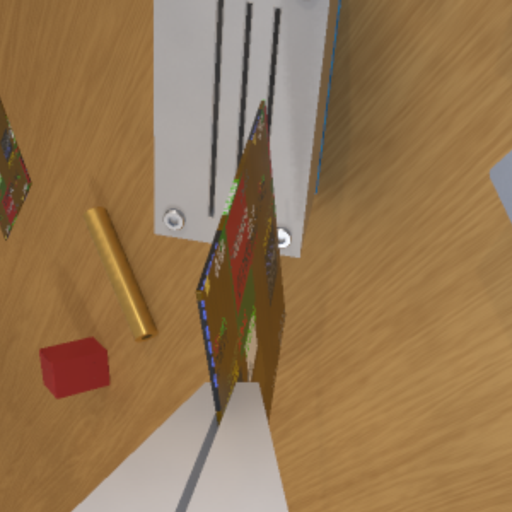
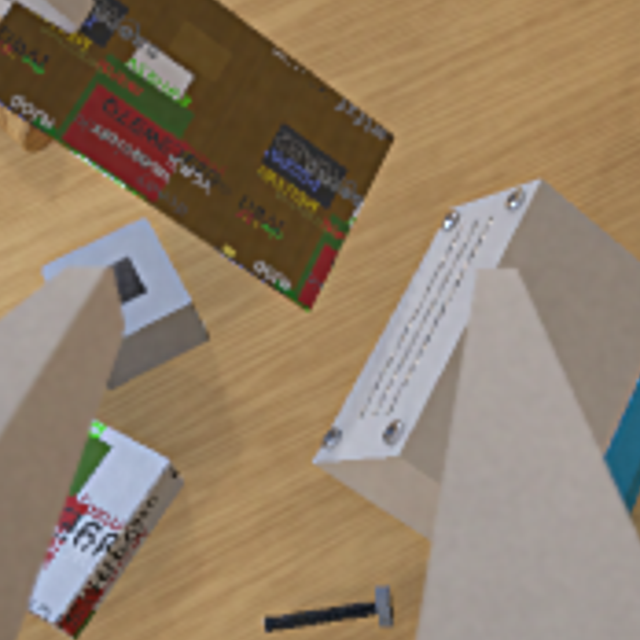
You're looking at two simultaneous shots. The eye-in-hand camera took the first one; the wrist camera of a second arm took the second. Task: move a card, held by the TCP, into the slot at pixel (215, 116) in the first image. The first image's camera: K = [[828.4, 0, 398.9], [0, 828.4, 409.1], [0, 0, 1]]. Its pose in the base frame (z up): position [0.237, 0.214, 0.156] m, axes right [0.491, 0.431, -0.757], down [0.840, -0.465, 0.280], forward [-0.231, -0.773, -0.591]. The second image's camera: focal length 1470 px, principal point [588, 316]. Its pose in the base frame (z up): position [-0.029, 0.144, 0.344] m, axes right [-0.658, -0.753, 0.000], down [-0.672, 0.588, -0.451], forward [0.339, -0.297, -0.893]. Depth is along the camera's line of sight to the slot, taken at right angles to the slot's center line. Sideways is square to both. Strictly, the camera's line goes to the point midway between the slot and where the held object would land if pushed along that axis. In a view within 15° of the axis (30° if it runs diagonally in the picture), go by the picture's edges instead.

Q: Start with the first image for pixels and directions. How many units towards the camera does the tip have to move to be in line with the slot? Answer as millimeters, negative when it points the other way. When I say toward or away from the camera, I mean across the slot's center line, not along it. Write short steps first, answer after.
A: The first image: tip at [274, 216], slot at [215, 116]
The second image: tip at [354, 221], slot at [441, 311]
Let g be the gap along the axis, d the offset away from the first image's camera, and s the offset to the right in the first image
s ≈ 21.9 mm
In the first image it looks 11.5 mm out along the axis: 0.37 g + 0.92 d - 0.12 s = 11.5
In the second image it looks 28.8 mm out along the axis: 0.93 g + 0.04 d + 0.37 s = 28.8
Solving: g = 22.0 mm, d = 6.5 mm
Answer: 6.5
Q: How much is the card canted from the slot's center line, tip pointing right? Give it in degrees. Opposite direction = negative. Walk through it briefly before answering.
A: Tip at [274, 216]
50 mm back along its center line: [250, 325]
If it were straight, that would be at [239, 326]
The difference has a component of 9.9 px right
At about 5.38 px/mm, that's 9.9 / 5.38 = 1.8 mm
Its tail end leans asin(1.8 / 50) = 2° that way, so its tip points left
Answer: -2
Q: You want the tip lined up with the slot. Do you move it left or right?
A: Left
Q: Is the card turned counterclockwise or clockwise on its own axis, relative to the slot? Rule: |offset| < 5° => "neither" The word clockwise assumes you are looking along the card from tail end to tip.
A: Counterclockwise
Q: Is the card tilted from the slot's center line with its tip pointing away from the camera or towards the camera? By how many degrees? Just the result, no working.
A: 1° away
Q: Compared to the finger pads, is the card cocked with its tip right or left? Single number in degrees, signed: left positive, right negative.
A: 2
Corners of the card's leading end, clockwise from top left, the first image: [261, 106], [265, 106], [285, 309], [281, 310]
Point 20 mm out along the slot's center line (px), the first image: [198, 144]
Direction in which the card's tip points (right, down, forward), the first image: [-0.03, -0.60, 0.80]
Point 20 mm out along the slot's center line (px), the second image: [373, 260]
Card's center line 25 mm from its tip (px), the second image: [266, 157]
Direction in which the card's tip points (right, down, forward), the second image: [0.73, 0.55, 0.42]
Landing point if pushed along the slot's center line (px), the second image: [424, 275]
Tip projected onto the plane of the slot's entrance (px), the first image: [285, 180]
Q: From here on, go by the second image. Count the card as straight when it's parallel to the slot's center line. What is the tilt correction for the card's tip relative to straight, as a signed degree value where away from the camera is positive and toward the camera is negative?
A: +2°
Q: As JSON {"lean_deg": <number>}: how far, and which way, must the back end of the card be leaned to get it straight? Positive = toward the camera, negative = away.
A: {"lean_deg": 2}
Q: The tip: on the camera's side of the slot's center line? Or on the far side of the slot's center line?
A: Far side
